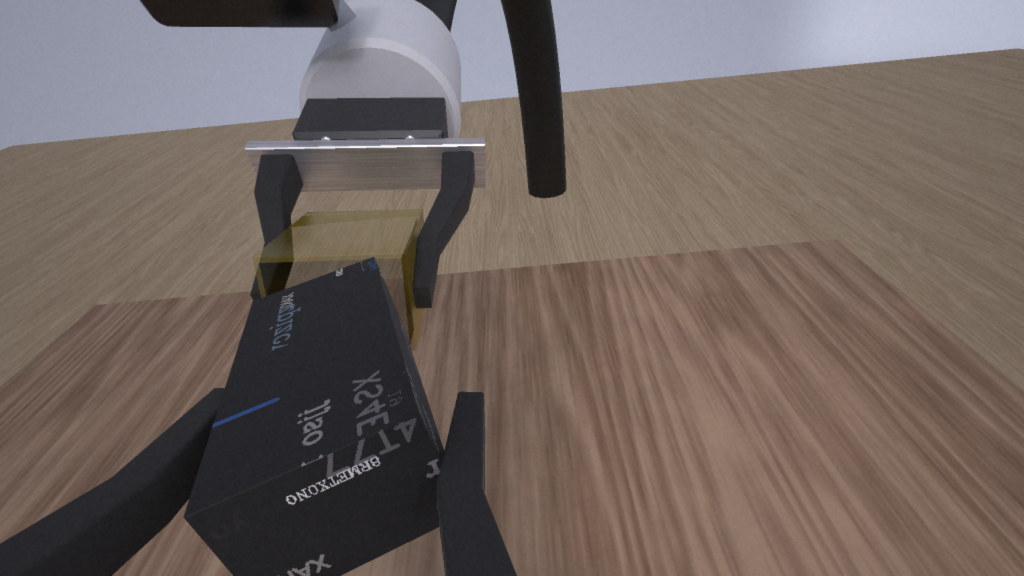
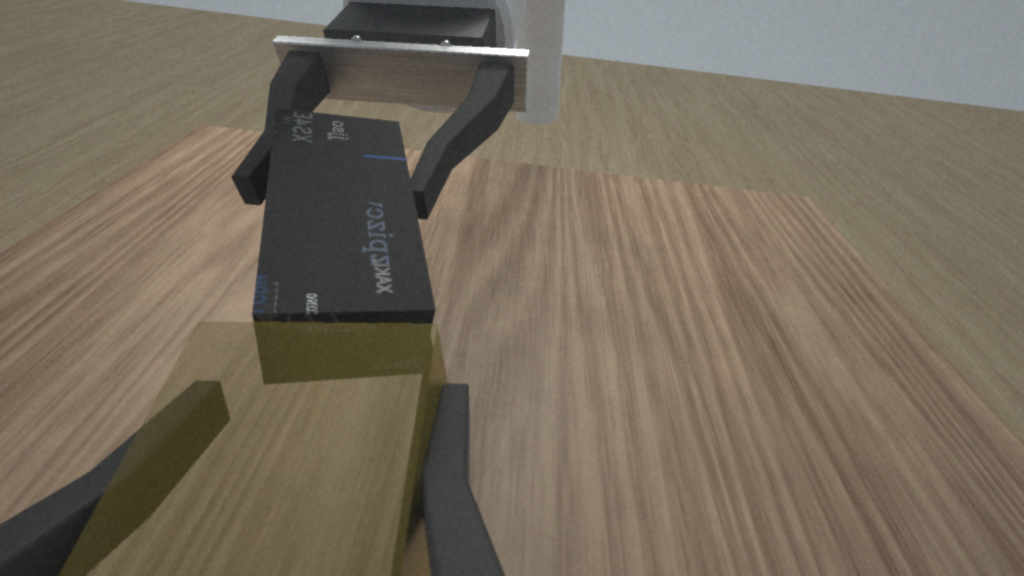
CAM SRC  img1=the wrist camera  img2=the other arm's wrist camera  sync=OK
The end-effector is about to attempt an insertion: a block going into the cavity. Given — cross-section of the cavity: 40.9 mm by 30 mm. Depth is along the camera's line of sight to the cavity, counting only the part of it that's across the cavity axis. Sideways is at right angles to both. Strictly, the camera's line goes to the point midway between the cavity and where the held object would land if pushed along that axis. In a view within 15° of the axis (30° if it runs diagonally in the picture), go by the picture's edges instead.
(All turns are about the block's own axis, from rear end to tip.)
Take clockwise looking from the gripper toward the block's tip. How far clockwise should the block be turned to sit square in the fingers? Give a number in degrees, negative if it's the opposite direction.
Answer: 15
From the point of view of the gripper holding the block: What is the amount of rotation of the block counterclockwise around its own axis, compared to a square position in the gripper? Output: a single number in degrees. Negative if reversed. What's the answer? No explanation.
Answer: 15
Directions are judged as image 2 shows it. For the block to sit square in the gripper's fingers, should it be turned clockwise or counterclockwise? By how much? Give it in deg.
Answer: Counterclockwise, 15 degrees
